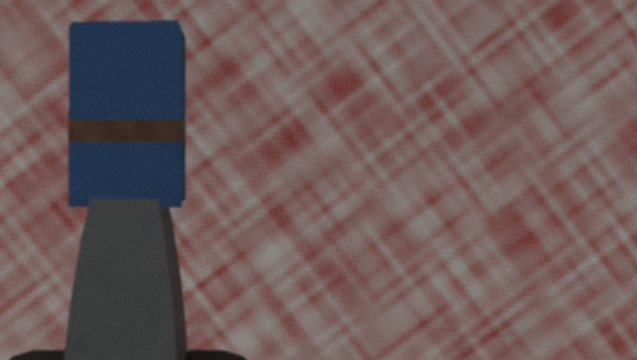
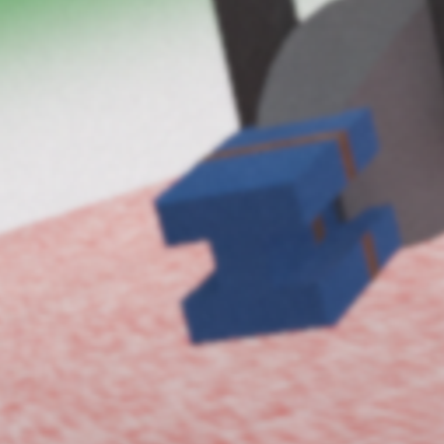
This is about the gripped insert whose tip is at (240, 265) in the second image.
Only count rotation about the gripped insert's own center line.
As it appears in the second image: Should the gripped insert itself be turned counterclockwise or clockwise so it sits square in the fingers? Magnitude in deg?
Counterclockwise, 5°
